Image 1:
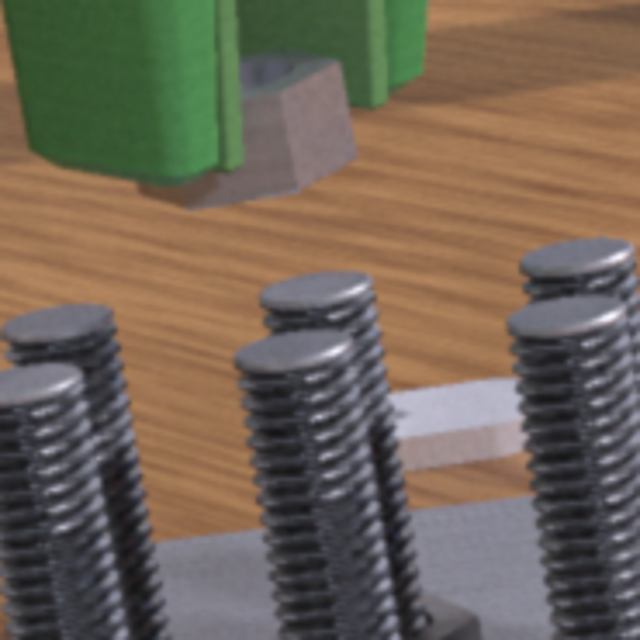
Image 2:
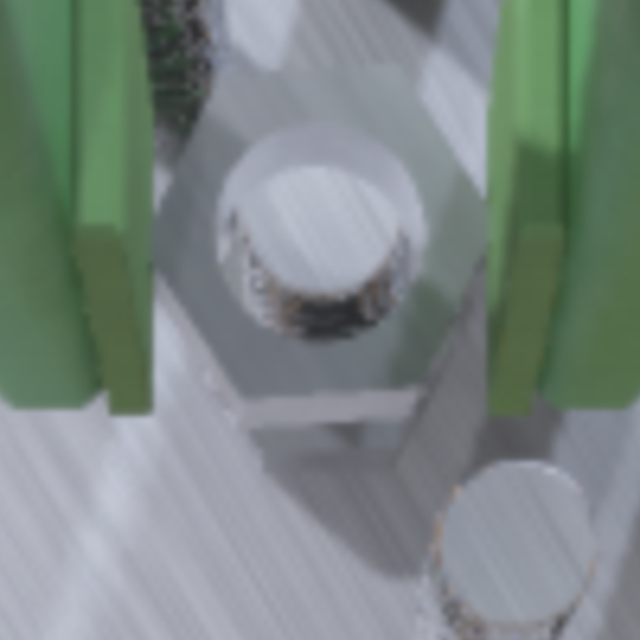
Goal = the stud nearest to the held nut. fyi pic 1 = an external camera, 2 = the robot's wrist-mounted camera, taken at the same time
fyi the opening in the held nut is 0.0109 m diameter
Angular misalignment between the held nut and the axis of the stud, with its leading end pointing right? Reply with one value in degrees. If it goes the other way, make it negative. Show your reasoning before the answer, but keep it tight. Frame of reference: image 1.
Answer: Leading end at (248, 178)
10 mm back along its center line: (225, 61)
If it were straight, that would be at (229, 60)
The difference has a component of 3.6 px left
At about 12.19 px/mm, that's 3.6 / 12.19 = 0.3 mm
Its rear end leans asin(0.3 / 10) = 2° that way, so its leading end points right
Answer: 2
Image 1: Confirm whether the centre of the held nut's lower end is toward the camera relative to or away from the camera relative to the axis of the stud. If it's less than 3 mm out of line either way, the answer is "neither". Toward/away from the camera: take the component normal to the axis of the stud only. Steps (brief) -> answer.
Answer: Image 1: leading end at (248, 178), stud at (315, 285)
Image 2: leading end at (314, 271), stud at (322, 209)
Let g be the gap along the axis, d the offset away from image 1's camera, and s the offset to the right in image 1
s ≈ -4.0 mm
In image 1 it looks 9.6 mm out along the axis: 0.97 g + 0.23 d = 9.6
In image 2 it looks -0.5 mm across the axis (right is positive): -0.79 d - 0.61 s = -0.5
Solving: g = 9.0 mm, d = 3.7 mm
Answer: Away
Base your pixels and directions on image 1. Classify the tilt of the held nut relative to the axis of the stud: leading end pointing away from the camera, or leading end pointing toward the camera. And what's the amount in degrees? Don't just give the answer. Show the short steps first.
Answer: Leading end at (248, 178)
10 mm back along its center line: (225, 61)
If it were straight, that would be at (229, 60)
The difference has a component of 0.6 px toward the camera
At about 2.26 px/mm, that's 0.6 / 2.26 = 0.3 mm
Its rear end leans asin(0.3 / 10) = 2° that way, so its leading end points away from the camera
Answer: 2° away
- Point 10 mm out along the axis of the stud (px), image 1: (296, 168)
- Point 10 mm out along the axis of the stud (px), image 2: (321, 161)
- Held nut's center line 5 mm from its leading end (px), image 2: (317, 249)
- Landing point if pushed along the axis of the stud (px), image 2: (316, 309)
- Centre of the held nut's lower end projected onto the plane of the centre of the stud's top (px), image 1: (265, 283)
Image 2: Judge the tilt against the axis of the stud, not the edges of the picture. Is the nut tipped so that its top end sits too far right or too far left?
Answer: right
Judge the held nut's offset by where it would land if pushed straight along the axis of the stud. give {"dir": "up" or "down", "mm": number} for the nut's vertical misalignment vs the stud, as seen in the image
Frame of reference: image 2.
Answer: {"dir": "down", "mm": 5.5}
